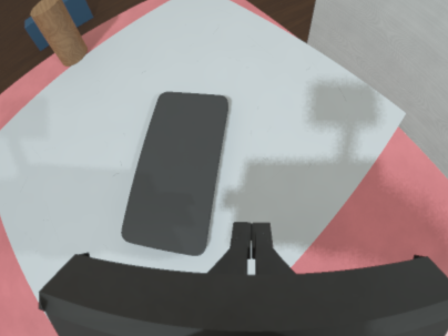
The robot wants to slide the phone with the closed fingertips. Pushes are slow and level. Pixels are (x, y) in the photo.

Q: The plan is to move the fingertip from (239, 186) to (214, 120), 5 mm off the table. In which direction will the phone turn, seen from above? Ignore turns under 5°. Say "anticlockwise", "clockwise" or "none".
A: anticlockwise
